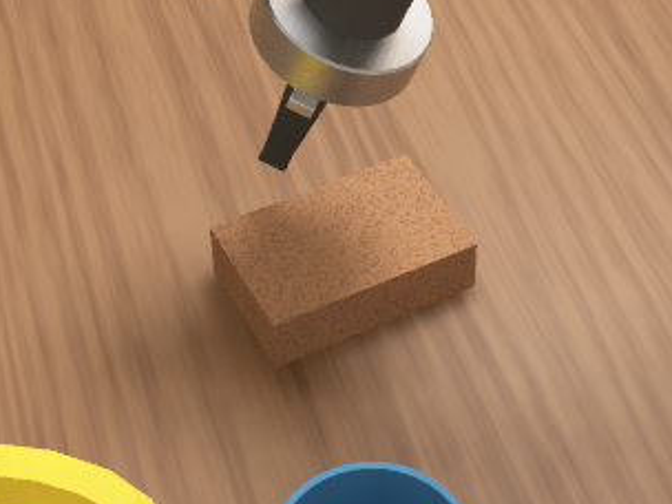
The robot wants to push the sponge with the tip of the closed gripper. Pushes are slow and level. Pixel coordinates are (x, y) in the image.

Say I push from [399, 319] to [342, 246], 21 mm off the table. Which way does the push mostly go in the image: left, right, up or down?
up

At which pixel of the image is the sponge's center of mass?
[343, 257]

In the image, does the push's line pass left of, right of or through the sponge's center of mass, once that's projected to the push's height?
Through it

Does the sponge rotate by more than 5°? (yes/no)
no
